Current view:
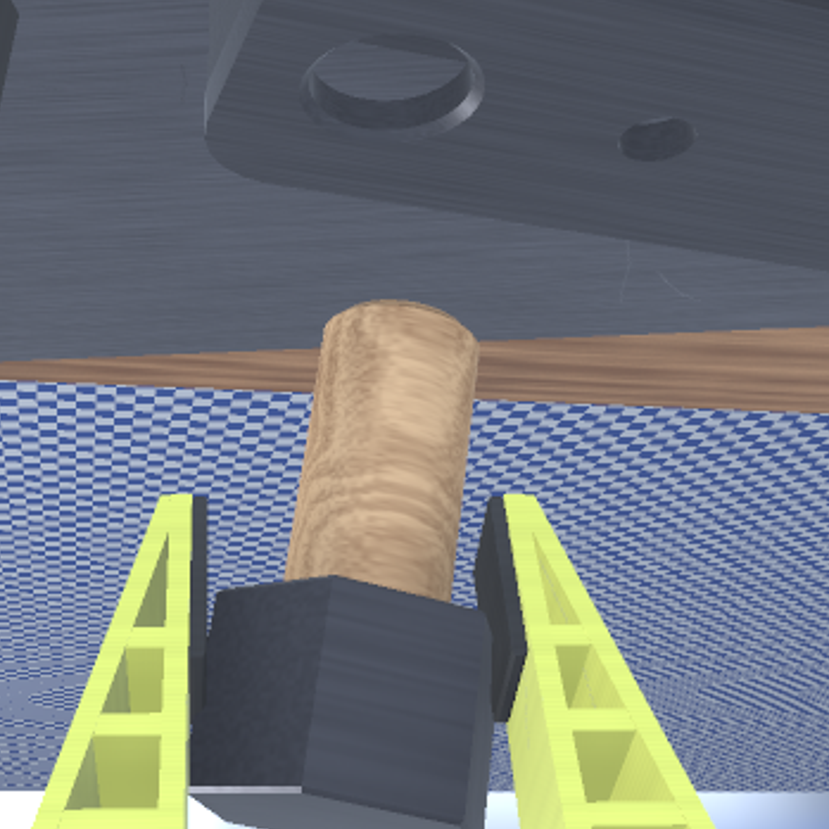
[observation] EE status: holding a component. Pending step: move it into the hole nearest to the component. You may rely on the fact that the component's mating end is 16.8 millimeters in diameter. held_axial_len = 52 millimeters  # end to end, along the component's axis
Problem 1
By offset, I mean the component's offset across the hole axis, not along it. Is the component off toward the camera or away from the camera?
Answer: away from the camera
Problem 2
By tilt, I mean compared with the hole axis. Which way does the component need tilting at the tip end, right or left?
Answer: Left
